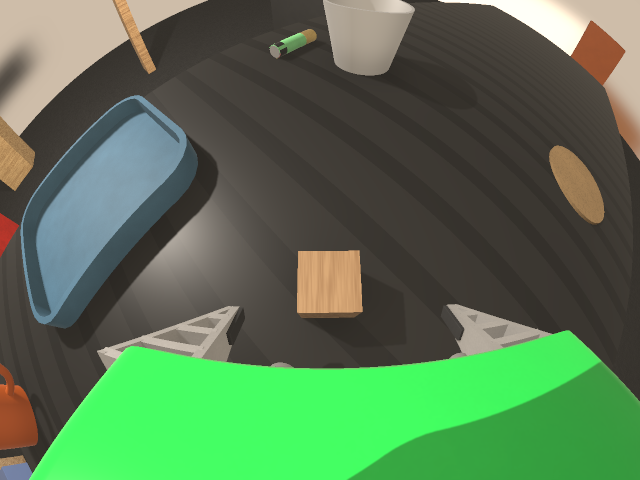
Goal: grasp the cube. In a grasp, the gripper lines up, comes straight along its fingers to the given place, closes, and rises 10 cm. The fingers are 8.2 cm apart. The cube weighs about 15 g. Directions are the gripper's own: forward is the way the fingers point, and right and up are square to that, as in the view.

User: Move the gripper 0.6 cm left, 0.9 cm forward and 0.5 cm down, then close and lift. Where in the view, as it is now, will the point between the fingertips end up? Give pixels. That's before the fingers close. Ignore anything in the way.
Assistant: [330, 313]

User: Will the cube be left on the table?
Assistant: Yes
